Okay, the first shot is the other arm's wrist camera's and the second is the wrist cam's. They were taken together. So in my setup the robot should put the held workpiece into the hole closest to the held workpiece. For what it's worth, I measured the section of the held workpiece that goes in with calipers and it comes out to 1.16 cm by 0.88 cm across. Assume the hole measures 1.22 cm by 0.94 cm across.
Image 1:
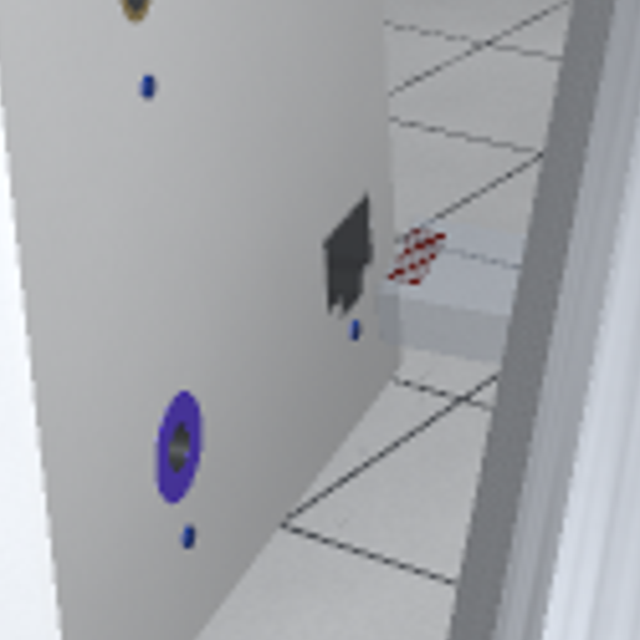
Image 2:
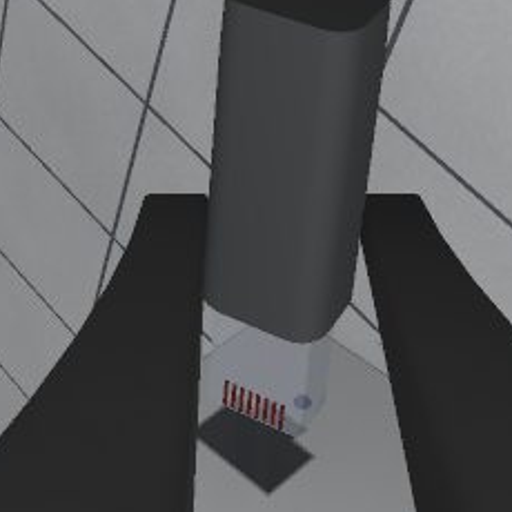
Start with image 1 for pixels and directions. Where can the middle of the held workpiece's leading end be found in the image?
x=397, y=277
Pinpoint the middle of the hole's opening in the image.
x=348, y=251
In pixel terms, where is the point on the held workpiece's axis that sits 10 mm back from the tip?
x=494, y=296
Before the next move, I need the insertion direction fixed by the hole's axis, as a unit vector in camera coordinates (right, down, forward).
[-0.95, -0.08, 0.29]
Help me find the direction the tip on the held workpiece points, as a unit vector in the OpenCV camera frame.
[-0.95, -0.17, 0.26]
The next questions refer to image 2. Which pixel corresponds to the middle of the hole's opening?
x=251, y=444
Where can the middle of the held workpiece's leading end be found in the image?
x=265, y=401
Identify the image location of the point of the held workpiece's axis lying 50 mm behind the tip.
x=306, y=13
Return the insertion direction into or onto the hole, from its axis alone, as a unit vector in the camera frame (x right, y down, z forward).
[0.00, 0.86, 0.52]
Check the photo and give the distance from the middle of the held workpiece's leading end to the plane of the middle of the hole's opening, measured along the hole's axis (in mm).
4.8 mm
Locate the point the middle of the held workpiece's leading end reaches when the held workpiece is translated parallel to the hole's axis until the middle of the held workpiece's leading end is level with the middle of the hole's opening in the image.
x=265, y=431
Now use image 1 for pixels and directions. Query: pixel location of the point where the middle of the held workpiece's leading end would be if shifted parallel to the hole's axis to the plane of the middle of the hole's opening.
x=350, y=273
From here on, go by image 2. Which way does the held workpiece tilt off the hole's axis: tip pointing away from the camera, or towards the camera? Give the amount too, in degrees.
towards, 3.5°
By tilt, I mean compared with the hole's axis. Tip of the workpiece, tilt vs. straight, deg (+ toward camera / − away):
3.5°
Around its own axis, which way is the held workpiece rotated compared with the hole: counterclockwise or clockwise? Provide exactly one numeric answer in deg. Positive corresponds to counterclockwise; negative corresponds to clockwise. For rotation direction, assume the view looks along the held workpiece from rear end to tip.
+16.3
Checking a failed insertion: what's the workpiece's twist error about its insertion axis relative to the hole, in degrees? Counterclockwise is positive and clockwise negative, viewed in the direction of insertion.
16.3°
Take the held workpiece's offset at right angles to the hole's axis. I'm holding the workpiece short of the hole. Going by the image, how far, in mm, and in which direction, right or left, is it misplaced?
1.6 mm, right
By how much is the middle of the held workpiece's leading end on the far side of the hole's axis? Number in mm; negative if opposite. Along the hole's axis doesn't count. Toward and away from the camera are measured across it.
+2.0
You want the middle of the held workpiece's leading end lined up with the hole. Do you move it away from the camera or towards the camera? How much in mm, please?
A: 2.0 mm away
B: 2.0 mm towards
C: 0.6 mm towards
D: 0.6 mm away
B
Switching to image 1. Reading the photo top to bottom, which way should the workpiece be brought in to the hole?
Toward the top
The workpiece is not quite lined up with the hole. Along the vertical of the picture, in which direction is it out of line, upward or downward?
Downward
